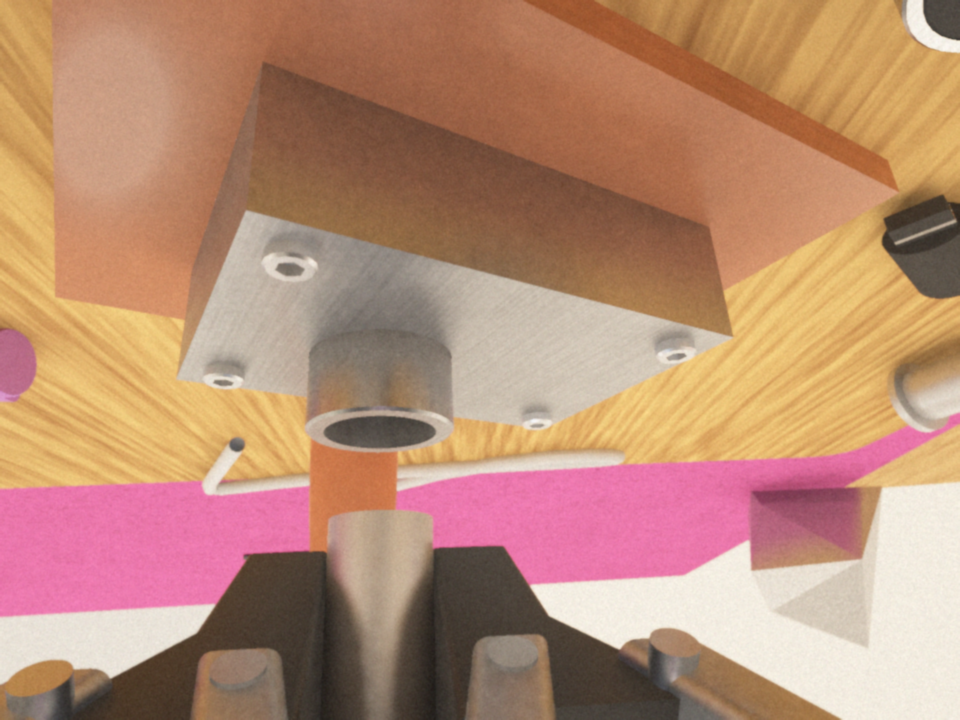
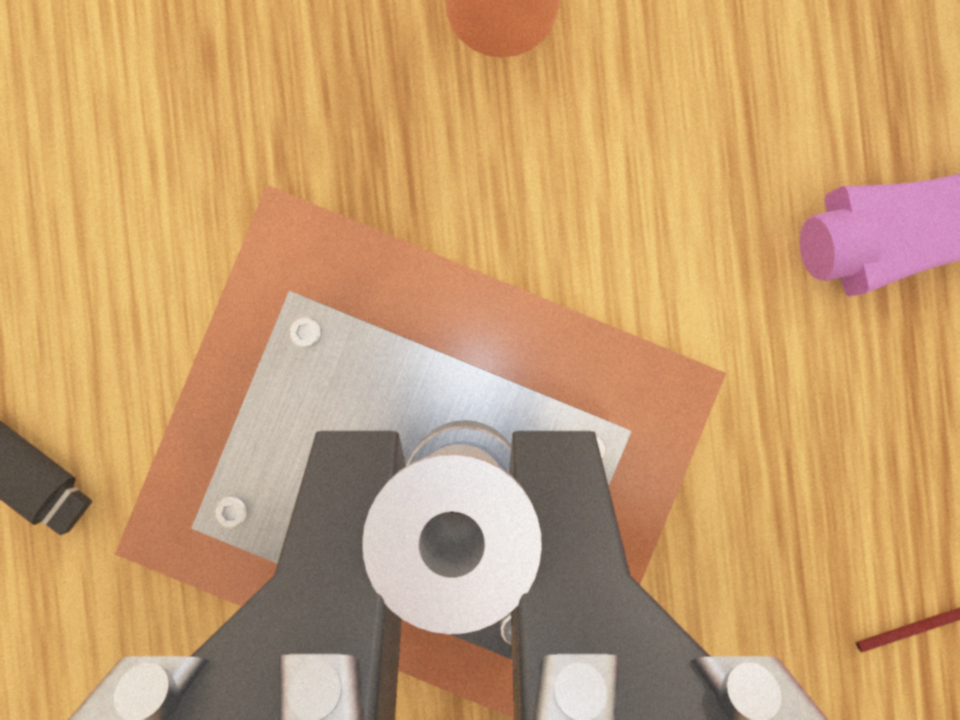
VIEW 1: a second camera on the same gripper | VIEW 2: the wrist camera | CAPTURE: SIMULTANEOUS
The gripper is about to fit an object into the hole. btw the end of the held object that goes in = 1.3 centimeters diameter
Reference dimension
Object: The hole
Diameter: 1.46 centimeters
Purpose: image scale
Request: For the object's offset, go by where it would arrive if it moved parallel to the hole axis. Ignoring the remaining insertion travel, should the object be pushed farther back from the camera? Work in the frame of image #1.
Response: No.
